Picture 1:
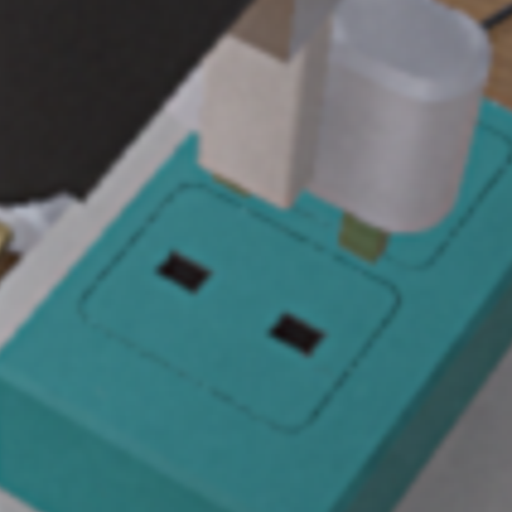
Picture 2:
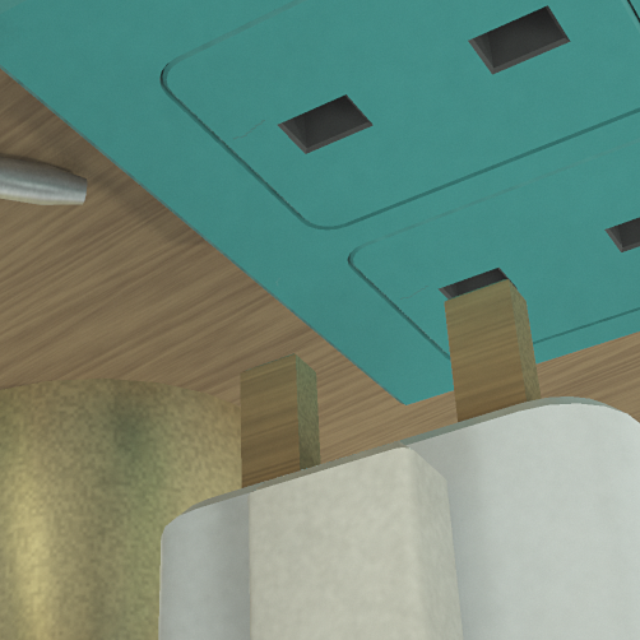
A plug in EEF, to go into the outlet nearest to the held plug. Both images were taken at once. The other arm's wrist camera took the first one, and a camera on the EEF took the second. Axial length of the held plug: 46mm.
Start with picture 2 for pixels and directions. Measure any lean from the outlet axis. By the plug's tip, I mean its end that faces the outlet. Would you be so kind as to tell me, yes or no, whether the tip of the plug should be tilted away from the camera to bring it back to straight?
No

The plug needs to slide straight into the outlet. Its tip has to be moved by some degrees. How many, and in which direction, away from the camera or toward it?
3 degrees, toward the camera.

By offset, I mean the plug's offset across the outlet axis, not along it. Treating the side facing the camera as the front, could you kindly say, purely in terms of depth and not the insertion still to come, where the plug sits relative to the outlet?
Behind it

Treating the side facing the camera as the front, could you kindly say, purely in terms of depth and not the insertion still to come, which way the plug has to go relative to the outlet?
Toward the front

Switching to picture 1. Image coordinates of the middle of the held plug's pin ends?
(298, 215)

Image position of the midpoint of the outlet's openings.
(240, 302)

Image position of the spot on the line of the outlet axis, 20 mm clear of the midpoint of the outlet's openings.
(250, 222)

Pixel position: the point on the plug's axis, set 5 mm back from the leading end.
(301, 194)

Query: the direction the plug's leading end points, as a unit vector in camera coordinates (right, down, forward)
[0.03, 0.42, 0.91]

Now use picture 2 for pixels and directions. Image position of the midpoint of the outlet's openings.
(418, 84)

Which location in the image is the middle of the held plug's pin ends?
(377, 334)

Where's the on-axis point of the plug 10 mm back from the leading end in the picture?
(384, 425)

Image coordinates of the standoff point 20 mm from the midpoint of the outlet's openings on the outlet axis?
(442, 245)

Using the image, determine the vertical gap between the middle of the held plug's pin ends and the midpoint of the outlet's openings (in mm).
26.9

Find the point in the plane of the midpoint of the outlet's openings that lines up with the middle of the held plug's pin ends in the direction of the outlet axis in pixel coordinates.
(353, 114)

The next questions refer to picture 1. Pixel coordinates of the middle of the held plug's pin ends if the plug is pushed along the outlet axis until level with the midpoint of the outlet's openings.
(280, 323)

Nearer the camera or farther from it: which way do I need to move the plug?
Farther from it.

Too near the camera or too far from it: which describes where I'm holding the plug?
Too near the camera.

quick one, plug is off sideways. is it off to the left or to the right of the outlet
to the right
